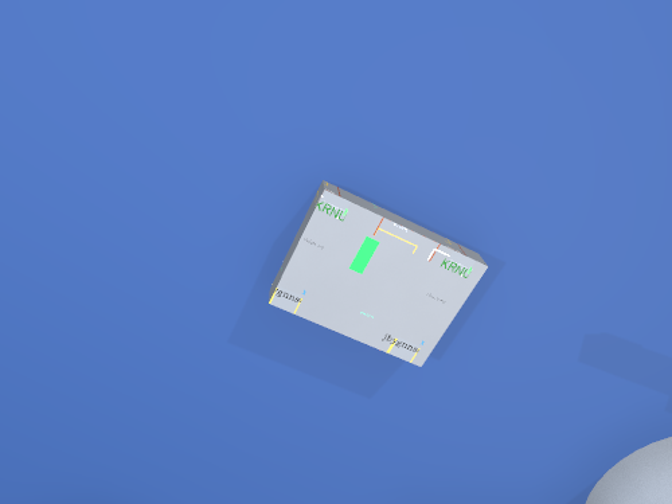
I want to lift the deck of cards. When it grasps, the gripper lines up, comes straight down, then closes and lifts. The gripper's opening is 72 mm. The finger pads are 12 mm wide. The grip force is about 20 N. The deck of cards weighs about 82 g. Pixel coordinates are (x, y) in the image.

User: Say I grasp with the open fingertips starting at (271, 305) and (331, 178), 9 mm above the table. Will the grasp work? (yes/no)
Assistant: yes
